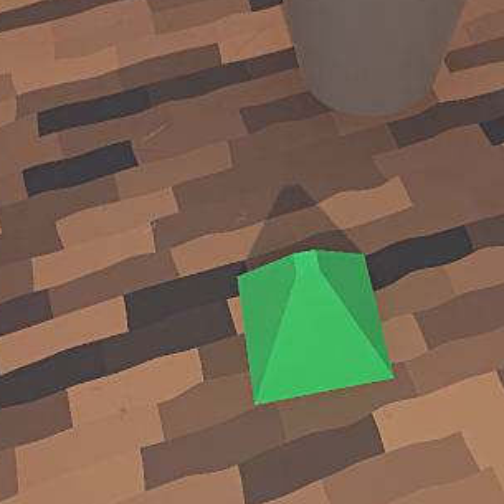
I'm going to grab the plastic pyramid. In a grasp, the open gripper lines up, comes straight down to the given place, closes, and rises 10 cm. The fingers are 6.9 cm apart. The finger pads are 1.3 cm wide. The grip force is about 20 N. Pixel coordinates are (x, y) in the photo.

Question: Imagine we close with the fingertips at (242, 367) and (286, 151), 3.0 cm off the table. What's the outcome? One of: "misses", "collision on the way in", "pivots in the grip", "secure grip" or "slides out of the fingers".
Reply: slides out of the fingers
